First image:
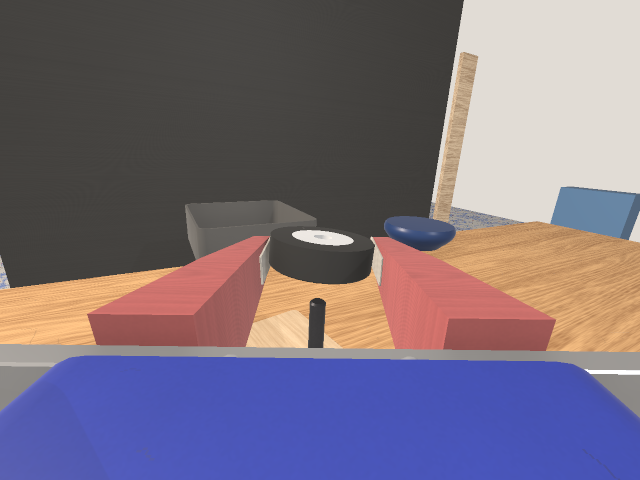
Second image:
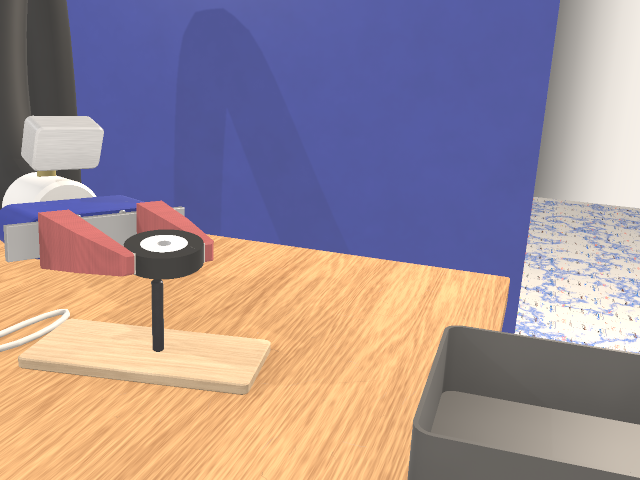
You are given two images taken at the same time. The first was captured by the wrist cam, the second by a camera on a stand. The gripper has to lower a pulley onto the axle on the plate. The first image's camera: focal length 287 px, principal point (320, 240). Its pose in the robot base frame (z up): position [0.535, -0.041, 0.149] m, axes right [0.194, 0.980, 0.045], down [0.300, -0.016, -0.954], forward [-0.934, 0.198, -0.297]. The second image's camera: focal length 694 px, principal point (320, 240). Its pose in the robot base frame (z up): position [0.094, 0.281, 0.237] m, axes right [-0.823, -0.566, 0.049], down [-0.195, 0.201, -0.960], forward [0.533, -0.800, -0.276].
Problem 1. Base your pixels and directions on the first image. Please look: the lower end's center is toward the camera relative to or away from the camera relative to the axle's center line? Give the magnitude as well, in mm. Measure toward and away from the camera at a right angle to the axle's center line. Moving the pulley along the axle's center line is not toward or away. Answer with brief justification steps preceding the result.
The first image: lower end at (319, 265), axle at (317, 301)
The second image: lower end at (164, 263), axle at (157, 280)
Let g be the gap along the axis, d the offset away from the first image's camera, and s the offset to the right in the first image
s ≈ 0.1 mm
In the first image it looks 17.0 mm out along the axis: 0.87 g + 0.49 d = 17.0
In the second image it looks 10.4 mm out along the axis: 0.94 g - 0.29 d - 0.17 s = 10.4
Solving: g = 14.1 mm, d = 9.7 mm
So: Away, 9.7 mm

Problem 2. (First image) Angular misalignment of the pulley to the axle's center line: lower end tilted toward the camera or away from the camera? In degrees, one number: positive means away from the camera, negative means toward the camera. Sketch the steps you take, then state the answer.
Lower end at (319, 265)
10 mm back along its center line: (321, 245)
If it were straight, that would be at (320, 245)
The difference has a component of 0.5 px away from the camera
At about 0.66 px/mm, that's 0.5 / 0.66 = 0.8 mm
Its upper end leans asin(0.8 / 10) = 5° that way, so its lower end points toward the camera
So: -5

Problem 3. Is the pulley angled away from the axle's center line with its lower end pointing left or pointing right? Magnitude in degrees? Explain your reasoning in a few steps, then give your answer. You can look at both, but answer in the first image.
Lower end at (319, 265)
10 mm back along its center line: (321, 245)
If it were straight, that would be at (320, 245)
The difference has a component of 1.3 px right
At about 2.1 px/mm, that's 1.3 / 2.1 = 0.6 mm
Its upper end leans asin(0.6 / 10) = 3° that way, so its lower end points left
So: Left, 3°
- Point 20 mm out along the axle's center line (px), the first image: (319, 261)
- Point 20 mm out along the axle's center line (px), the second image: (156, 251)
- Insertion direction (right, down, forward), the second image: [-0.05, 0.96, 0.28]
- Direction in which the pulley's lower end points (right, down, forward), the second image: [-0.05, 0.93, 0.37]
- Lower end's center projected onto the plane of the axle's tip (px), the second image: (165, 284)
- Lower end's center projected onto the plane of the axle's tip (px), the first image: (318, 291)

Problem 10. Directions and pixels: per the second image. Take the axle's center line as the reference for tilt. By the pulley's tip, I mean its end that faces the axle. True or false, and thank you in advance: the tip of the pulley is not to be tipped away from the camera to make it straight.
True

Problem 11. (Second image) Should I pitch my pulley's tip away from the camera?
No.

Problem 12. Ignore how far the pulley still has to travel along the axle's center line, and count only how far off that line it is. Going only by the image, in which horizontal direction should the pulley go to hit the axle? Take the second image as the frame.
Leftward

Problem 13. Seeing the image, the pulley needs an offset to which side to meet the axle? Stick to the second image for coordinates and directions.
The left
